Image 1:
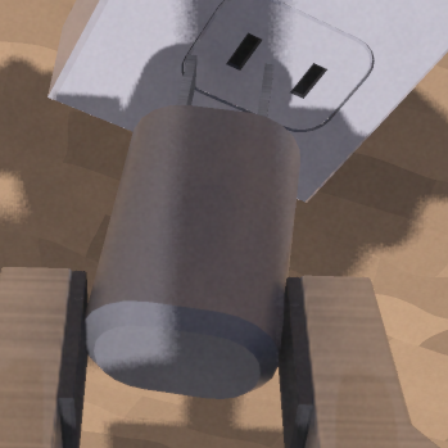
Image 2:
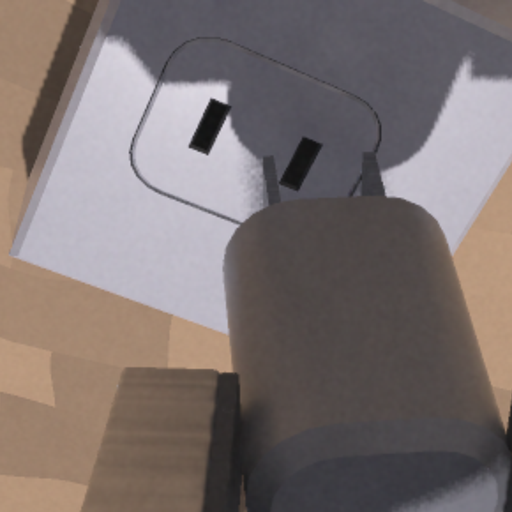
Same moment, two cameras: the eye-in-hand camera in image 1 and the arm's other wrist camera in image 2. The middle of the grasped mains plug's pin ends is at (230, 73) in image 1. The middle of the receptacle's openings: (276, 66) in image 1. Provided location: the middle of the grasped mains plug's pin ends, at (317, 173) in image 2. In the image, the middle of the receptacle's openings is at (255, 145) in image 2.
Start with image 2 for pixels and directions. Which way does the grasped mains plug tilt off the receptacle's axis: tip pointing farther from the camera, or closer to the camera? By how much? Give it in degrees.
closer, 2°
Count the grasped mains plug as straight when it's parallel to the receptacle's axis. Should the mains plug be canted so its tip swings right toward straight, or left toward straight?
Right
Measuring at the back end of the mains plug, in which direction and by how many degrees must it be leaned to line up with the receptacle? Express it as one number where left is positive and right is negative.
+5°
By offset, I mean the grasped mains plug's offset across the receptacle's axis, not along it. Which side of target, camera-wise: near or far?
Far.
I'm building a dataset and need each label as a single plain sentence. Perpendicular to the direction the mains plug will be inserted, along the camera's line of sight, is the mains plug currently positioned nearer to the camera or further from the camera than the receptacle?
It is positioned further from the camera.
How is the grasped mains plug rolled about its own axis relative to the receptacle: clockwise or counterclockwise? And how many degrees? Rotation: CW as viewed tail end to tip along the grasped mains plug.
counterclockwise, 25°
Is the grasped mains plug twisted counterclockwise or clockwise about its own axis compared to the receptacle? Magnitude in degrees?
counterclockwise, 25°
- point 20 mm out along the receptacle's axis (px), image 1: (274, 151)
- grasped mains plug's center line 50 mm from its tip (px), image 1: (187, 305)
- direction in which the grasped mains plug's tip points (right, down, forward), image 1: [0.15, -0.78, 0.61]
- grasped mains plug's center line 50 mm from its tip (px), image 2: (370, 439)
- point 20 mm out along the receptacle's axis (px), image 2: (254, 228)
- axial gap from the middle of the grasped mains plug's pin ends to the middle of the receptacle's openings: 4 mm
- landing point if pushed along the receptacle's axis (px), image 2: (316, 157)
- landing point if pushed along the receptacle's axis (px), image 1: (231, 56)
